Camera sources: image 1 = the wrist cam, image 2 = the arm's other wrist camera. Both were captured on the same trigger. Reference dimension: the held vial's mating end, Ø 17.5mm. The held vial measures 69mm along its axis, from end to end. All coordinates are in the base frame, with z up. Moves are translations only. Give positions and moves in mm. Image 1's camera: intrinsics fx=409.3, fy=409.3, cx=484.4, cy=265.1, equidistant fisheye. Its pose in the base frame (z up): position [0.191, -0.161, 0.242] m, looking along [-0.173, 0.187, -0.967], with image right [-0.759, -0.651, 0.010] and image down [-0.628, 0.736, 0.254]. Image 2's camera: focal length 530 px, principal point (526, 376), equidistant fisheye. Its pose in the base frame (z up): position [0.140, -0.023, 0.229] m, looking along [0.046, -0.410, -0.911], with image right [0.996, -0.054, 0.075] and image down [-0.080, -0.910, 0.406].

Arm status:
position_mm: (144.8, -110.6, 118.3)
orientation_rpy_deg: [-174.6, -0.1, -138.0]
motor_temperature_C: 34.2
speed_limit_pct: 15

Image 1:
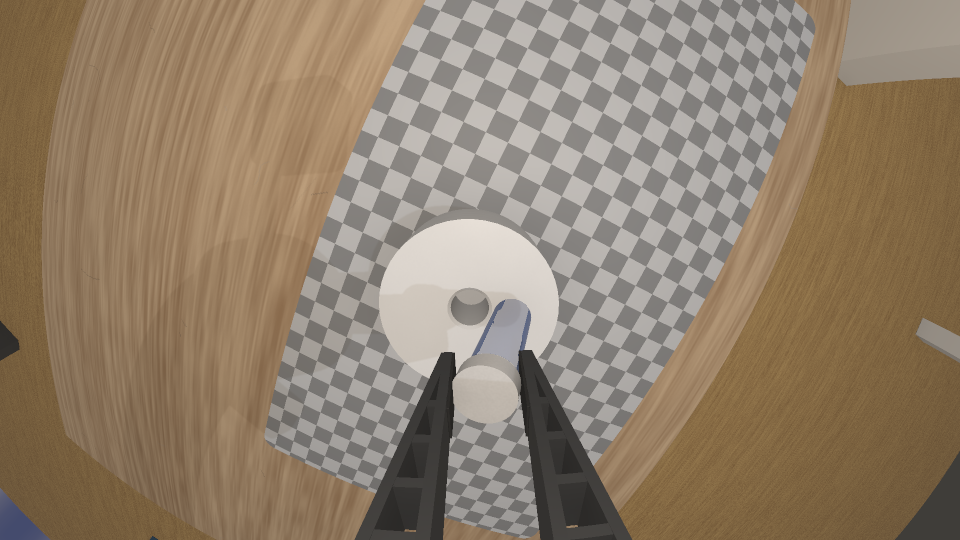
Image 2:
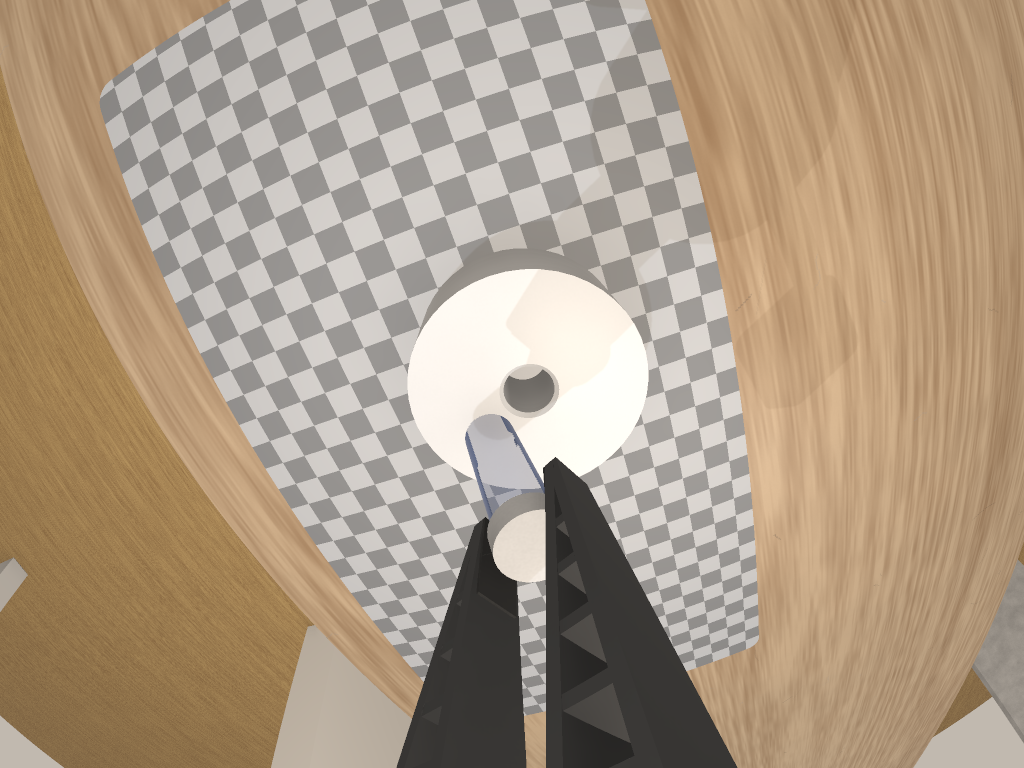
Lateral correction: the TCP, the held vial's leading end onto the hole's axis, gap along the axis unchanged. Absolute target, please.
(160.1, -98.3, 118.3)

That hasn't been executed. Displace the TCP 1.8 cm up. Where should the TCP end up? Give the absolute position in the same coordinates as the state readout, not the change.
(144.8, -110.6, 136.3)
